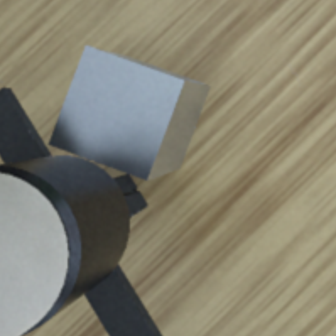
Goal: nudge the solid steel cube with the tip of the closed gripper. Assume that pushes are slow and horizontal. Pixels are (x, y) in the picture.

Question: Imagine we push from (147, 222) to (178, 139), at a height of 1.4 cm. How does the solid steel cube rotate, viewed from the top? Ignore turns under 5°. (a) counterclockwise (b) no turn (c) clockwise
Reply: a
